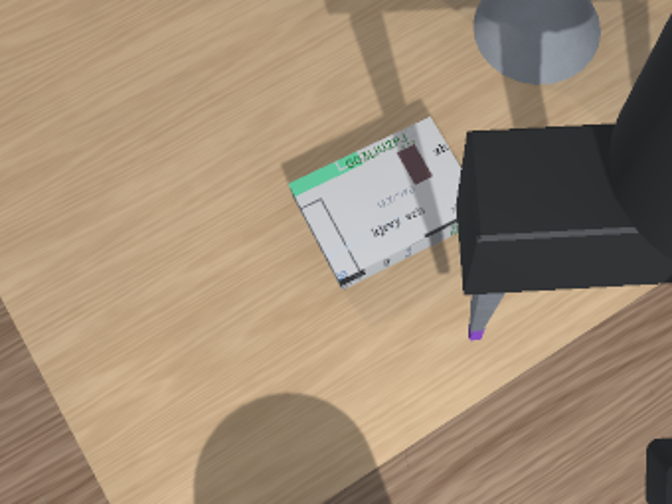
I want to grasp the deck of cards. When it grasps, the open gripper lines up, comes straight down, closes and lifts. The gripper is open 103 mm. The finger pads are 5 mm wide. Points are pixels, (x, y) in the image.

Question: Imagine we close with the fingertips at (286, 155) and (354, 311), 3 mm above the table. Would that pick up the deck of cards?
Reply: Yes.
